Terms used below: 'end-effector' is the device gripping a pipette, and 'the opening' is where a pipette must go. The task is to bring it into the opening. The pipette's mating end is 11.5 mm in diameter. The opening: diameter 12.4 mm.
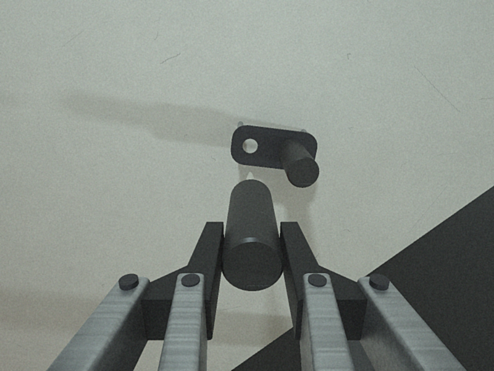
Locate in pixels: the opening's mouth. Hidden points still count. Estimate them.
(250, 146)
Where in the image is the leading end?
(250, 173)
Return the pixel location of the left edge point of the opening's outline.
(242, 146)
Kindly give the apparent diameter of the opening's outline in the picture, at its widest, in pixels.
15 px
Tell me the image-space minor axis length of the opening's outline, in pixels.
15 px
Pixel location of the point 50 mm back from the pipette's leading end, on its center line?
(251, 205)
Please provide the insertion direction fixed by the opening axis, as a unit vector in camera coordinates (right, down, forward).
[0.00, -0.35, 0.94]
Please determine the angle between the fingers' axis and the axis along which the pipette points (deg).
0°
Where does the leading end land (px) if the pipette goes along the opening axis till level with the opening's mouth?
(249, 151)
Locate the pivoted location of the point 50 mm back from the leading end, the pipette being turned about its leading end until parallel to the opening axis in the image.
(251, 205)
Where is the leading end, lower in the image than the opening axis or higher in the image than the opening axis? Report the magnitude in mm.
lower, 4 mm
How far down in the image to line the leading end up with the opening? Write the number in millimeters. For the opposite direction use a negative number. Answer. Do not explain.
-4
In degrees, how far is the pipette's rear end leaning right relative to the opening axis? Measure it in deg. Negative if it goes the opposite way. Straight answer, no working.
0
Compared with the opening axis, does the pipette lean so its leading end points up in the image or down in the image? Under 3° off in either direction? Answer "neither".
neither
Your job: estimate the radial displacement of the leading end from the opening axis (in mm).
4 mm
